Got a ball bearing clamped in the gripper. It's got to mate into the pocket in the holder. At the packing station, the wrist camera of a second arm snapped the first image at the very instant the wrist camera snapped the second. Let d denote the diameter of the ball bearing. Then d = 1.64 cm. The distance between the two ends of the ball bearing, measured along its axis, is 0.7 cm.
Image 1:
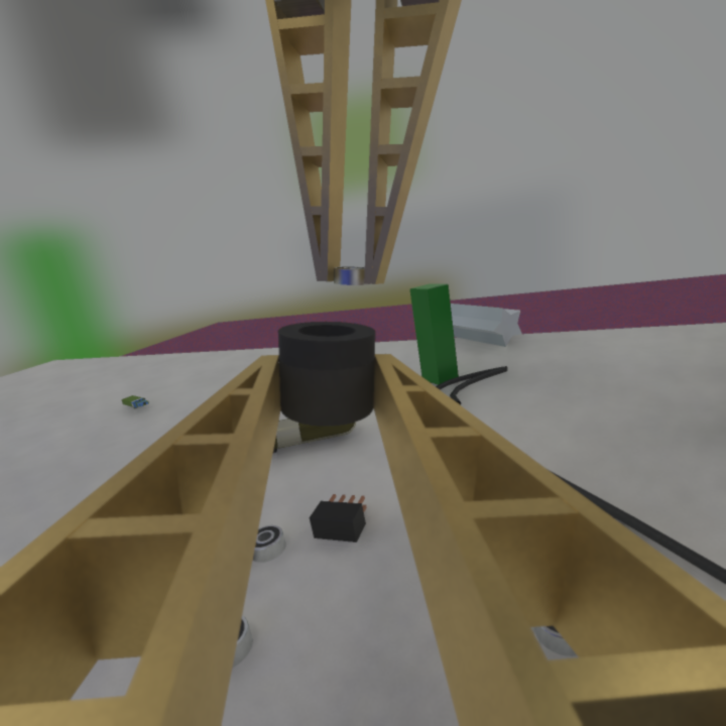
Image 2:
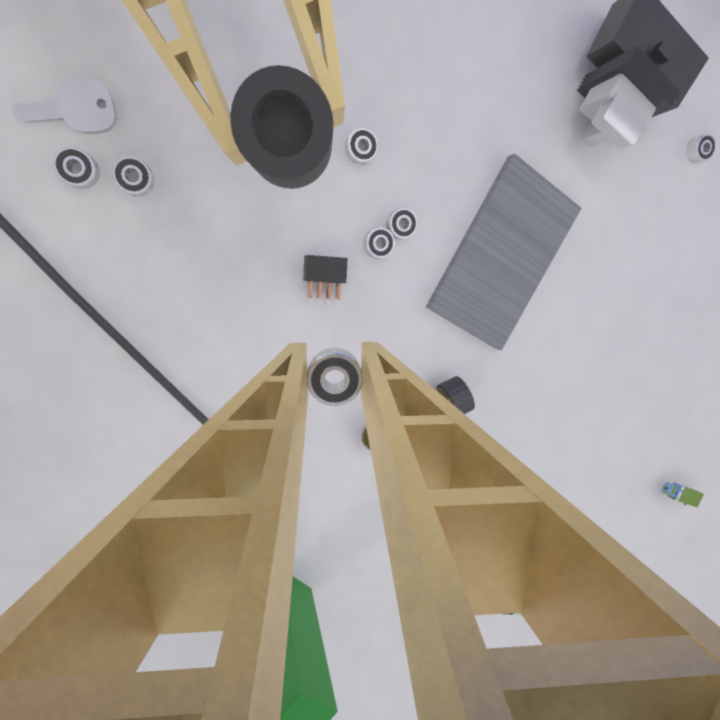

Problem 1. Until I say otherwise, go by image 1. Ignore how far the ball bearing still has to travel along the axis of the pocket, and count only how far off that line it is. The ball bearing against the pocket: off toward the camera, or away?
away

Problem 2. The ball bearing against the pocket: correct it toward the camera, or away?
toward the camera

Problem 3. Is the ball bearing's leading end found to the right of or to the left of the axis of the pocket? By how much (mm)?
Right, 8.7 mm

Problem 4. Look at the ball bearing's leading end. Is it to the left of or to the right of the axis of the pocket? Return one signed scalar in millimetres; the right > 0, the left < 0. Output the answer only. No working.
8.7
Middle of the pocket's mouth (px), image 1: (327, 330)
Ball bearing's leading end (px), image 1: (352, 283)
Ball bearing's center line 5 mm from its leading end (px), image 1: (352, 271)
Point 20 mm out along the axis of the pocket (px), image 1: (327, 259)
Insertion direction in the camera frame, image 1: [-0.02, 0.96, 0.28]
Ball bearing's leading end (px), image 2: (334, 373)
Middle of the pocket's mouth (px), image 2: (282, 123)
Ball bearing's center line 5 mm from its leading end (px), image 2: (334, 378)
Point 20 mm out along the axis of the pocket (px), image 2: (274, 100)
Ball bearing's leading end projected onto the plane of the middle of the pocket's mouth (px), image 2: (333, 367)
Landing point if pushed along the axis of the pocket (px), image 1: (352, 298)

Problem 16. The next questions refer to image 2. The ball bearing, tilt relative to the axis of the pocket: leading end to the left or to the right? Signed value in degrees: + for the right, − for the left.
0
